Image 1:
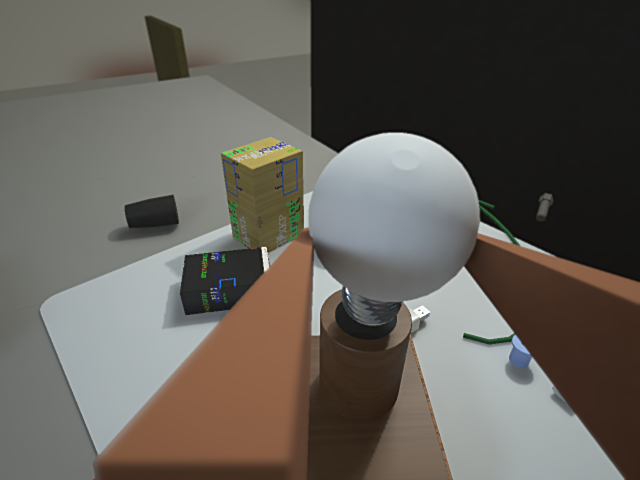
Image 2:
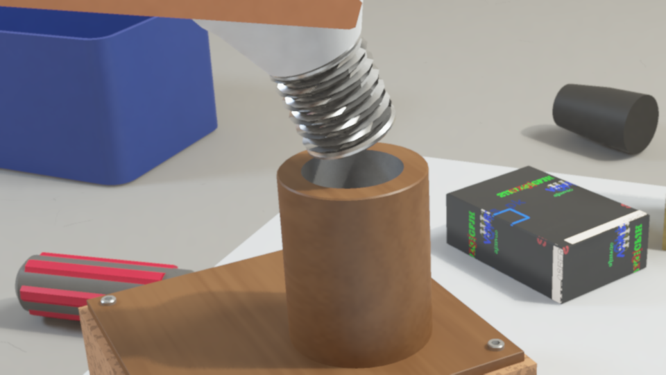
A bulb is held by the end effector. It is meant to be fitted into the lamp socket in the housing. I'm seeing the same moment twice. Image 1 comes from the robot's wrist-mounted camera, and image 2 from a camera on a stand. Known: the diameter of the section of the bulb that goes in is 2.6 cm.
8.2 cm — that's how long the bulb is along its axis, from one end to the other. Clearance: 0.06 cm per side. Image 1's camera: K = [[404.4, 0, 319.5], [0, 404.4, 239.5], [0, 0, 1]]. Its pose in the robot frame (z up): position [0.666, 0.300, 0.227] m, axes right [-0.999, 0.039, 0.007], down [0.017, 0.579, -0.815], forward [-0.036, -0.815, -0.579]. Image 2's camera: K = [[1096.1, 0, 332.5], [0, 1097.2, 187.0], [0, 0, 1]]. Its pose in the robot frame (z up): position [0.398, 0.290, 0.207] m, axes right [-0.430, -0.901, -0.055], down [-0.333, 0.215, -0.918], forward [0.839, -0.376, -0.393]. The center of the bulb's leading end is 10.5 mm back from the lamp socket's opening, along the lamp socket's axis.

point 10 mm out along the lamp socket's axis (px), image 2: (350, 132)
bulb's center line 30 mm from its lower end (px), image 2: (305, 33)
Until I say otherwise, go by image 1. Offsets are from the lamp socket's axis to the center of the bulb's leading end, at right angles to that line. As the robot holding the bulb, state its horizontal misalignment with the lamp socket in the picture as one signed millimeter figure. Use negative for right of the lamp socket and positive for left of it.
-1.6 mm
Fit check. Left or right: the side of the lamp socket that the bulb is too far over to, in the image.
Right
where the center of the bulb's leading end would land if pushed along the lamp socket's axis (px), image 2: (353, 170)
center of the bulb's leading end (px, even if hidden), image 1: (371, 298)
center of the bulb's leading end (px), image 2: (352, 132)
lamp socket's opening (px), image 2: (352, 168)
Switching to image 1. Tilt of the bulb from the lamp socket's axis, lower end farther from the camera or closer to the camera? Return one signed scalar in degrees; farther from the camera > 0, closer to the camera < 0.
21
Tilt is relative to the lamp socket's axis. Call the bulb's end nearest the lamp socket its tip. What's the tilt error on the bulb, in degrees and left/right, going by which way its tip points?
3° left
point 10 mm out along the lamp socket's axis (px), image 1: (367, 298)
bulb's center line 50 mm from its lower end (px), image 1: (387, 230)
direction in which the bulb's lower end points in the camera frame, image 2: [0.39, 0.79, 0.48]
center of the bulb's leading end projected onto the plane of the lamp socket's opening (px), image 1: (369, 316)
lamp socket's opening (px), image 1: (365, 315)
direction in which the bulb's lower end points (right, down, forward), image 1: [0.00, 0.55, 0.83]
